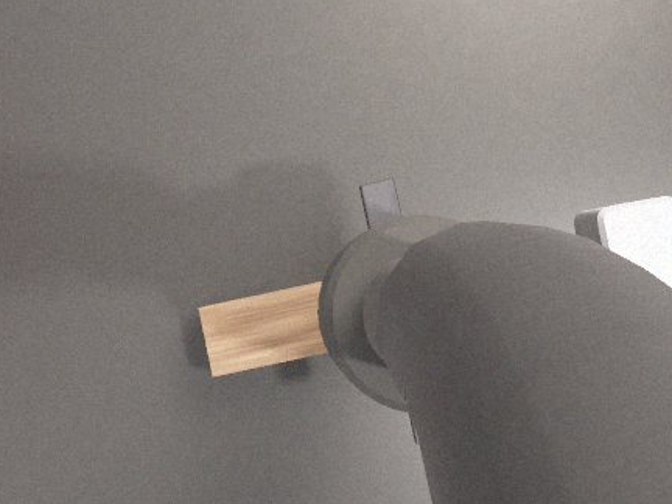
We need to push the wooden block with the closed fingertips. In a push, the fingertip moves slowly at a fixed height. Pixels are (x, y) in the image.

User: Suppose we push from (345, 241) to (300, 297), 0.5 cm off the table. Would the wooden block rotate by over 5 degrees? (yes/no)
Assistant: yes
